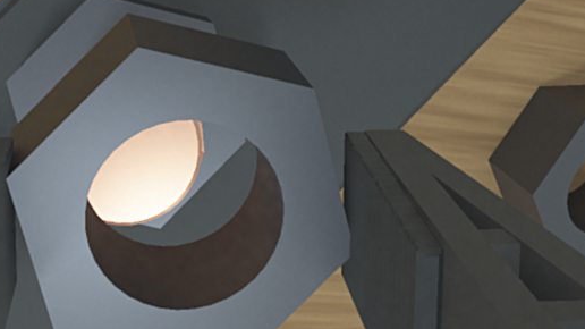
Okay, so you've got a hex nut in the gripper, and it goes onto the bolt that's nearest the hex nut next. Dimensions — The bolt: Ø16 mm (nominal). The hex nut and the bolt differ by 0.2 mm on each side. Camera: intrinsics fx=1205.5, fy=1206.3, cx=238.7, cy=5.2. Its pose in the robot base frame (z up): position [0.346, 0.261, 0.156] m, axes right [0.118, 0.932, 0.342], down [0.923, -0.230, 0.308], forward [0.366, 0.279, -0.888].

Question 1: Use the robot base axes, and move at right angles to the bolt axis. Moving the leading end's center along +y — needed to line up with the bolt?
no

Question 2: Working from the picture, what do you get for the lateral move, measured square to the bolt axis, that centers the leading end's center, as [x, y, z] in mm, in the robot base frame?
[-0.8, -4.1, -1.2]
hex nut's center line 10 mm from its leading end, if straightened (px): (172, 184)
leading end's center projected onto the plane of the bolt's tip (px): (168, 149)
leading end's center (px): (169, 162)
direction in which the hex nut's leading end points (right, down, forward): [-0.15, -0.20, 0.97]
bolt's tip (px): (124, 149)
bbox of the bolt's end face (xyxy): [50, 76, 197, 221]

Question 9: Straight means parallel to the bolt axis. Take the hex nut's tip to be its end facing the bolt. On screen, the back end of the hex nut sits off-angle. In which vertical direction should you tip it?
Up

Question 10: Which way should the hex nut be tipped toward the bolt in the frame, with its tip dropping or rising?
dropping

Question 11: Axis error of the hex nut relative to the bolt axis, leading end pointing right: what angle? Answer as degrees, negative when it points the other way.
-4

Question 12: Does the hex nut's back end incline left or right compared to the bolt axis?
right
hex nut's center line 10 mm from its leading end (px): (181, 201)

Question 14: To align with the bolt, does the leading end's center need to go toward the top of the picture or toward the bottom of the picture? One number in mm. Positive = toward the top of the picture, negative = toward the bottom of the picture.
0
